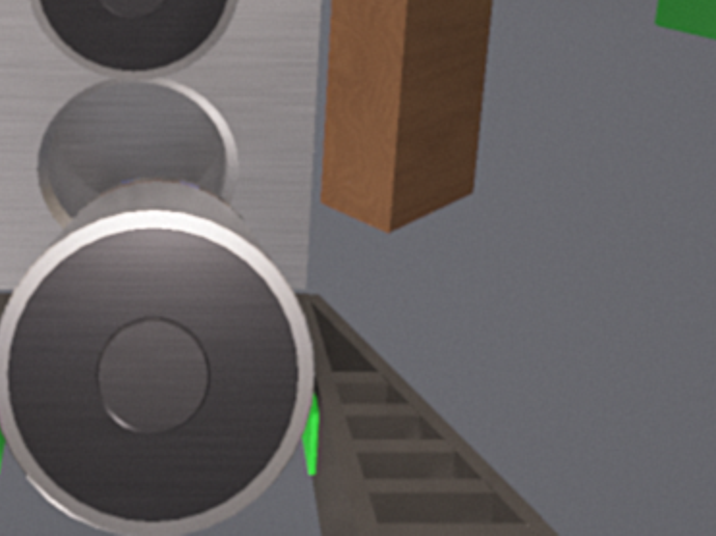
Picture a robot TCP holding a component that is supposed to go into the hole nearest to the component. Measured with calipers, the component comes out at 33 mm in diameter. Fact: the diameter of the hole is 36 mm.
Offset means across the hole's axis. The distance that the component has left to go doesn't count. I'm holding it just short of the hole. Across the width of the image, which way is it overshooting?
To the right.

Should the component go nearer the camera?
No

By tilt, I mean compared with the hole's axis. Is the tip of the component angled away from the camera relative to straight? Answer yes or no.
yes
